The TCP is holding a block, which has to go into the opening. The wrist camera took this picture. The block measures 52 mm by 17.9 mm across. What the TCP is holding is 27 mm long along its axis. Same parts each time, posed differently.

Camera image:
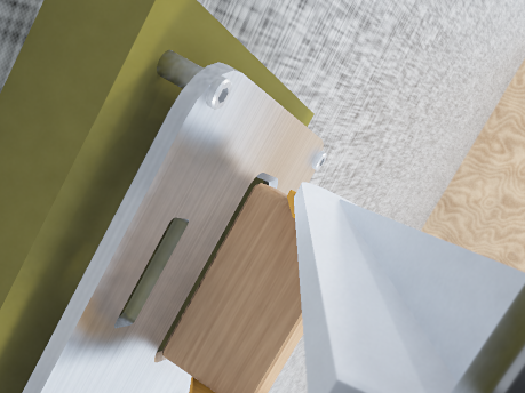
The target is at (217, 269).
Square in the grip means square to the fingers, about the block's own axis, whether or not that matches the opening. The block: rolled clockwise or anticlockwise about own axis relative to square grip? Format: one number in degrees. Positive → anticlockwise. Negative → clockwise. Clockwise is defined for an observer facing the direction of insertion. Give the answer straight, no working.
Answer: -7

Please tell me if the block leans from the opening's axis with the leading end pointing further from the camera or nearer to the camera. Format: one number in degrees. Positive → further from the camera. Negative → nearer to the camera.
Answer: 0
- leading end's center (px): (217, 270)

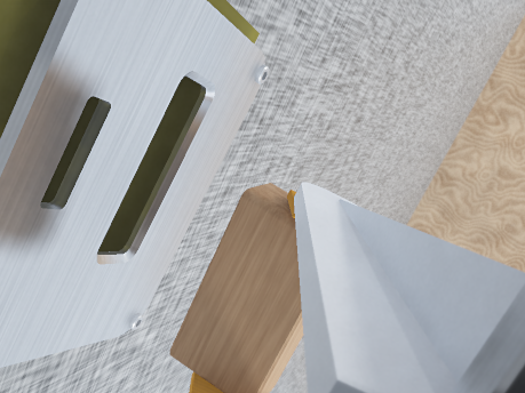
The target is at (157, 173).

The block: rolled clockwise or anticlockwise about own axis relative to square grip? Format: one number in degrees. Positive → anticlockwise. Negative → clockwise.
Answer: 7

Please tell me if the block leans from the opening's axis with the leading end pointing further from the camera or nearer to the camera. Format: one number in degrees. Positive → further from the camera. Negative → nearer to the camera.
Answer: 0
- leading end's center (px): (218, 269)

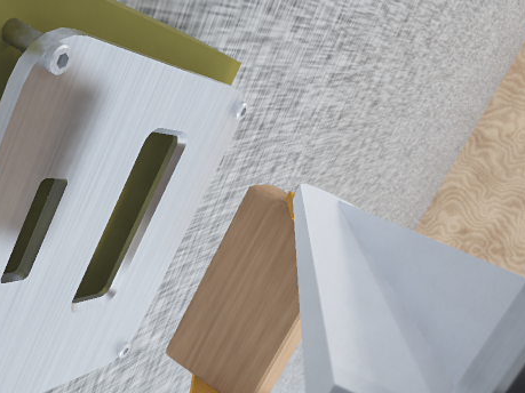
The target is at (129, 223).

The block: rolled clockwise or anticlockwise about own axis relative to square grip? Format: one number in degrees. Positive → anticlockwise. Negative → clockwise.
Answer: 0

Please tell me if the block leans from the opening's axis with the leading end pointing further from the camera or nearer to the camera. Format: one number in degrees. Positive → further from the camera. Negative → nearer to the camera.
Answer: 1
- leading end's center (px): (218, 269)

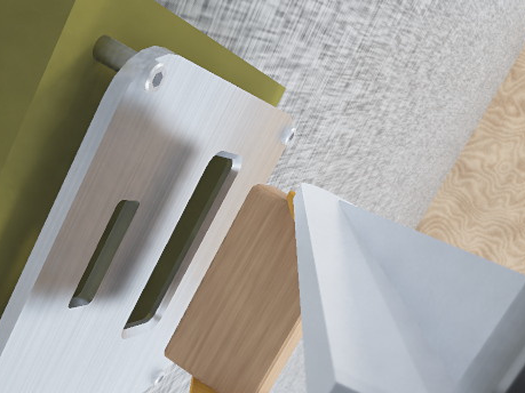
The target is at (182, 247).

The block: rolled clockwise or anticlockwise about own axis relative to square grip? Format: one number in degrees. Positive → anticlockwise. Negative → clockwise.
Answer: -3

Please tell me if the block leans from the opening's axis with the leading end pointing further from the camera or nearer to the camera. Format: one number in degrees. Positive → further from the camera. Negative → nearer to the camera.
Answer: 0
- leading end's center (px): (217, 270)

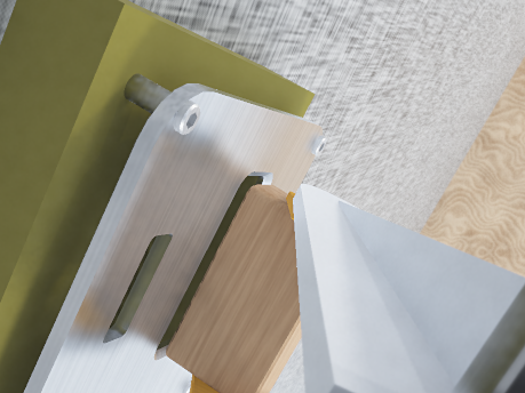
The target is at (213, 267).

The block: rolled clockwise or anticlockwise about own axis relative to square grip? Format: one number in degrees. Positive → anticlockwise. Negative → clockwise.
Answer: 0

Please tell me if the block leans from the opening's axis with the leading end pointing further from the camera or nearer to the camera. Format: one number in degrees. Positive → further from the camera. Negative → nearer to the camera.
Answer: 0
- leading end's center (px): (218, 270)

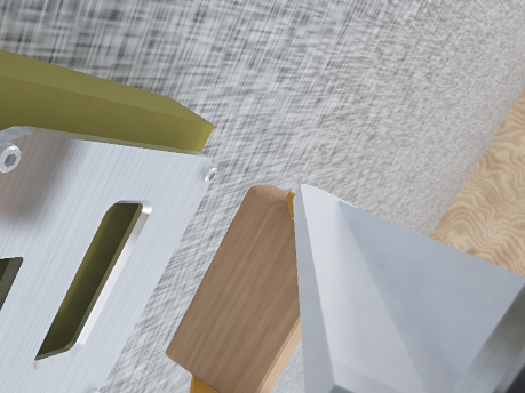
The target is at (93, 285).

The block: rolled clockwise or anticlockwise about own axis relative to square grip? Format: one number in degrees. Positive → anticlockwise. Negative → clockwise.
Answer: 0

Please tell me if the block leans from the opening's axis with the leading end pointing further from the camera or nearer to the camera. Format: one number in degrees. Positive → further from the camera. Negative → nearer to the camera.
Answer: -2
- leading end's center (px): (218, 270)

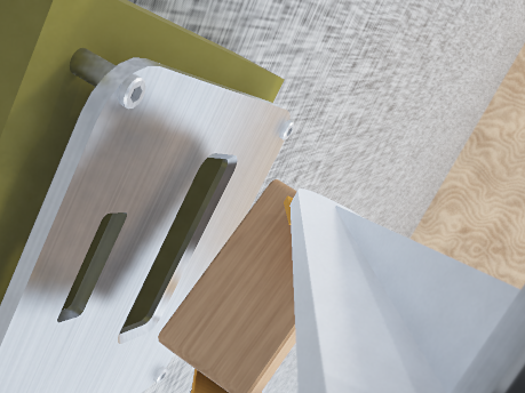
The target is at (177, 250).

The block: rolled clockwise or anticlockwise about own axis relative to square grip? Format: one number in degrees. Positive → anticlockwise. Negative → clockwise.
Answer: -27

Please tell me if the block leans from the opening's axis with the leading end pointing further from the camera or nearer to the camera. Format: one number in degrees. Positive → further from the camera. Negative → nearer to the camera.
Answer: -1
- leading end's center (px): (220, 264)

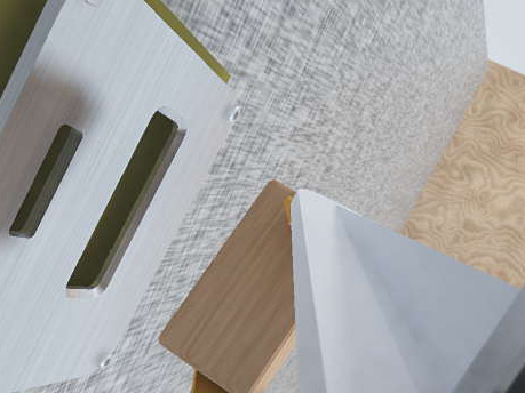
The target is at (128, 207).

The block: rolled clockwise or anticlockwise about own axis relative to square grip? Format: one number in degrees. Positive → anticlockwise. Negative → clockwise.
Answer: -27

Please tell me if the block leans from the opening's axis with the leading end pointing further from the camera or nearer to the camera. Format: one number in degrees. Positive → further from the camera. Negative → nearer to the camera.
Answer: -1
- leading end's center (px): (220, 265)
